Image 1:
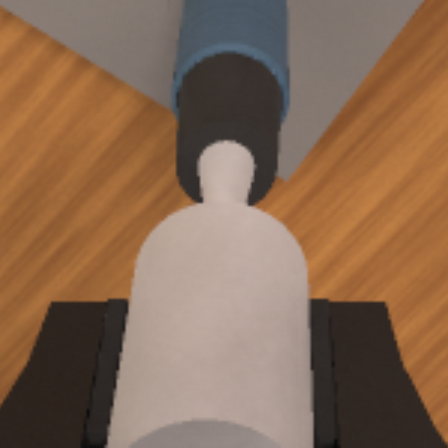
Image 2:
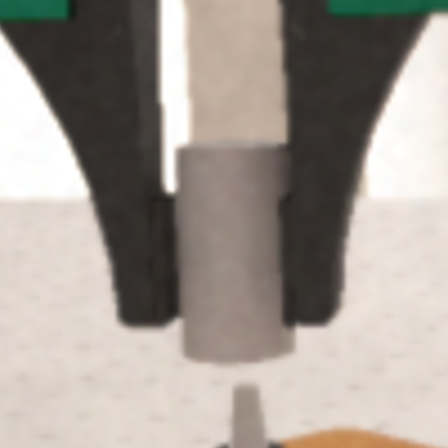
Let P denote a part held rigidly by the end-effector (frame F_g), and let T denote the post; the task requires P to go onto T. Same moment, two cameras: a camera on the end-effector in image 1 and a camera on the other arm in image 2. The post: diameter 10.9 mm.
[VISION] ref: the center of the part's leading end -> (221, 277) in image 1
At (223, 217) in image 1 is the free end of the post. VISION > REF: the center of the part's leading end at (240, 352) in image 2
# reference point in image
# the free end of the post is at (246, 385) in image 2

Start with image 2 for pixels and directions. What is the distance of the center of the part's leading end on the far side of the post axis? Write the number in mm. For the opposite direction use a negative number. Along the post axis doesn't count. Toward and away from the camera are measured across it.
-3

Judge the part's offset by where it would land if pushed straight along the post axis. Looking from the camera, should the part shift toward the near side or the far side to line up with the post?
Far side

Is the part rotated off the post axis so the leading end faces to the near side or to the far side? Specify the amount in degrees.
Near side, 1°

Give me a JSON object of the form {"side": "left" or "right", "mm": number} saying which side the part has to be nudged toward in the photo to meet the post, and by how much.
{"side": "right", "mm": 1}

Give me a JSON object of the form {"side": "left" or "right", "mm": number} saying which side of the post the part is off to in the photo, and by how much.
{"side": "left", "mm": 1}
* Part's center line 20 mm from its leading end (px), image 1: (211, 432)
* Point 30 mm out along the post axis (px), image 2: (236, 168)
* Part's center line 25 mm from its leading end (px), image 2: (231, 169)
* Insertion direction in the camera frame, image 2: [0.02, 0.99, 0.15]
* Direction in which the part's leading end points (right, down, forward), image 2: [0.02, 0.99, 0.14]
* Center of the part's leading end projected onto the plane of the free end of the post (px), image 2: (241, 389)
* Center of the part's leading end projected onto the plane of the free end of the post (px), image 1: (223, 244)
